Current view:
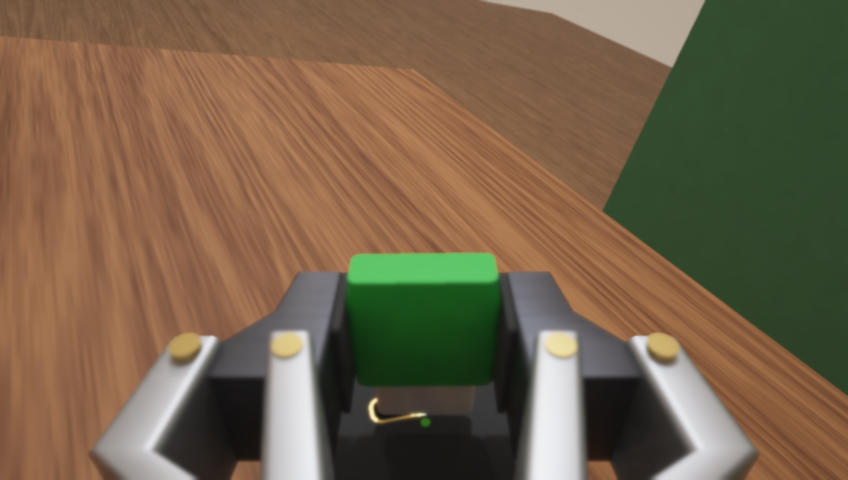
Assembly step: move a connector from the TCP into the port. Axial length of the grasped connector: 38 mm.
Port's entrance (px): (419, 402)
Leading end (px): (425, 405)
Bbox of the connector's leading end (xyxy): [377, 395, 473, 415]
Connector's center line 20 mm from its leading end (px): (424, 340)
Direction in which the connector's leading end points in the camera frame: [0.01, 0.80, 0.60]
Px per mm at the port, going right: 4.5
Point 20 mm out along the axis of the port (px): (419, 339)
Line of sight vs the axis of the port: 37°
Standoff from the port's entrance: 0.37 cm
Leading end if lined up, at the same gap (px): (419, 391)
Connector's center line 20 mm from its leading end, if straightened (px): (425, 339)
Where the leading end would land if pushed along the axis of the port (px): (425, 415)

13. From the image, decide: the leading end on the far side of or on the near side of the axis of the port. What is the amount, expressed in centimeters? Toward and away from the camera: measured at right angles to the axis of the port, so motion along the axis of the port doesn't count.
Near side, 0.35 cm

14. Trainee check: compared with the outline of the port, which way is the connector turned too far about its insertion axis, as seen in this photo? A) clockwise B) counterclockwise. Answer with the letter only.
A

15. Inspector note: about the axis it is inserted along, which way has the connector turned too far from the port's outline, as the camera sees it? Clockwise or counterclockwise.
clockwise
